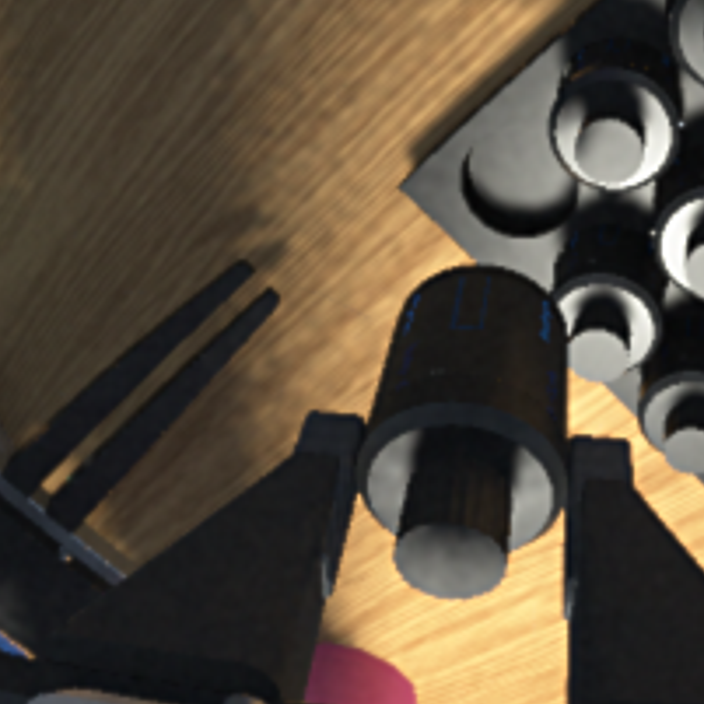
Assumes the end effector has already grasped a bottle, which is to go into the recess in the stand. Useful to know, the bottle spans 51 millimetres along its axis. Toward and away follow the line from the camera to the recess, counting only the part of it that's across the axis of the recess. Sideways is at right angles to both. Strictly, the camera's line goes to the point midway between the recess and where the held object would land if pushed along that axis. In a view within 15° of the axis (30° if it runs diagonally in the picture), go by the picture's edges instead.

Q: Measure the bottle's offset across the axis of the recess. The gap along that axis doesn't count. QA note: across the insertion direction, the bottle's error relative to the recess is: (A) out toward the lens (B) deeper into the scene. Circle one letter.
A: A
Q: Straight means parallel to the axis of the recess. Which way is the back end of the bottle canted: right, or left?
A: It's canted right.
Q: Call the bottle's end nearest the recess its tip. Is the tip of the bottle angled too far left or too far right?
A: Too far left
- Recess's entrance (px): [519, 184]
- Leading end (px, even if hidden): [482, 333]
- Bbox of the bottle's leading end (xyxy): [409, 268, 556, 392]
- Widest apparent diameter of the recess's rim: 121 px
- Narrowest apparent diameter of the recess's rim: 109 px
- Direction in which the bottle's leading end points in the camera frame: [0.05, -0.63, 0.77]
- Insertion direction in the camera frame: [0.17, -0.60, 0.78]
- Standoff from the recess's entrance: 88.2 mm
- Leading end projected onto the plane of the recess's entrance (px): [551, 152]
